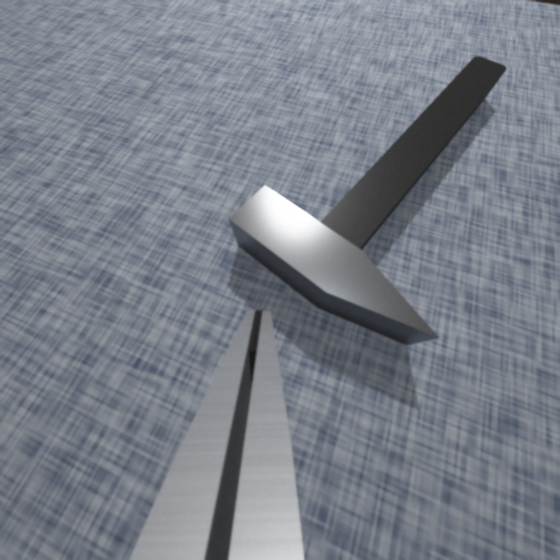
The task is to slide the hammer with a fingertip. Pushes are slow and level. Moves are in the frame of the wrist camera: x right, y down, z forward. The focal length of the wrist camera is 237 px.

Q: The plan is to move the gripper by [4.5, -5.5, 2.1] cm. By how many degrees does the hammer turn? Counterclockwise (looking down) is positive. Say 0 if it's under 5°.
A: 0

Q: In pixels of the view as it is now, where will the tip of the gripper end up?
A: [344, 219]
